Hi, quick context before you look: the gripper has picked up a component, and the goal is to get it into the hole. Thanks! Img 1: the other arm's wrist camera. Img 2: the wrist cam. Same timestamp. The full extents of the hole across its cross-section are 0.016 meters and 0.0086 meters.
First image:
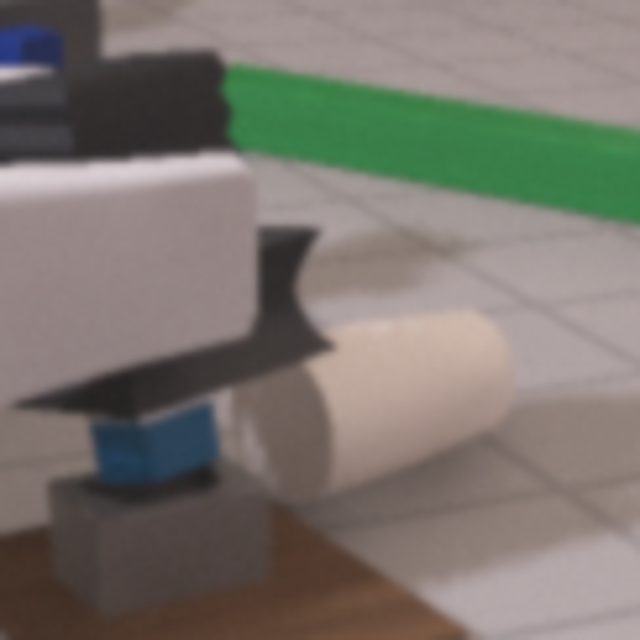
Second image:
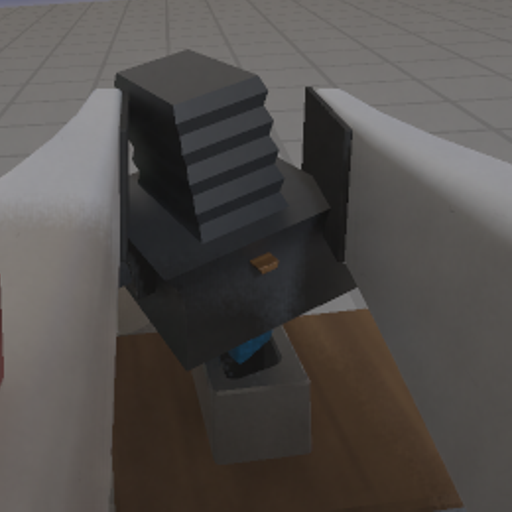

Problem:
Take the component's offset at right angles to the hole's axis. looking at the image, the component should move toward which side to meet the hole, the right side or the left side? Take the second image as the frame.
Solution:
the right side
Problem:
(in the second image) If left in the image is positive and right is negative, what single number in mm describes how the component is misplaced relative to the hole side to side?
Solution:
+1.1 mm
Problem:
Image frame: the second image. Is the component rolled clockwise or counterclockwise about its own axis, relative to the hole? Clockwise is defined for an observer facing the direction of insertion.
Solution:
Counterclockwise
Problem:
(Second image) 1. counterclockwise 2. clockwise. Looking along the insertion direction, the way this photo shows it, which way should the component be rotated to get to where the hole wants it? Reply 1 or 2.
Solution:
2
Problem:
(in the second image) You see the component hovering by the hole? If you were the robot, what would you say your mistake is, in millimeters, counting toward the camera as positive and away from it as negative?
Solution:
-1.5 mm
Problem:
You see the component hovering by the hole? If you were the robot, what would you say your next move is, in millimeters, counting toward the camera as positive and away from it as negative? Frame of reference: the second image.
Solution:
+1.5 mm
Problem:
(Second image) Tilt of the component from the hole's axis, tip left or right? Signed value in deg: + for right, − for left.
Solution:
8
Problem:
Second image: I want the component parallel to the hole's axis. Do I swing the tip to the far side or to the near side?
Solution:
Near side
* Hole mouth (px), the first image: [158, 482]
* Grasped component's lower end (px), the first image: [167, 466]
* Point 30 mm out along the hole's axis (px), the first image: [146, 214]
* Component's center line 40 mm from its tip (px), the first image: [107, 96]
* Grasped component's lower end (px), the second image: [235, 328]
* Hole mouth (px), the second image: [243, 341]
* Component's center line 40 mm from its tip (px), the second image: [185, 93]
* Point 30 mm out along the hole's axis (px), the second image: [234, 159]
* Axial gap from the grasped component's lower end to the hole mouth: 1.4 mm
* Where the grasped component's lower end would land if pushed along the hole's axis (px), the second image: [236, 335]
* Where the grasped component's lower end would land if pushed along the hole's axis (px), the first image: [168, 477]
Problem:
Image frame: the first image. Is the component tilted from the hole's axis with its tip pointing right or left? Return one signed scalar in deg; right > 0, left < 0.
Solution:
7
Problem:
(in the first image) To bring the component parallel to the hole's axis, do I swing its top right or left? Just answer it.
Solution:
Right
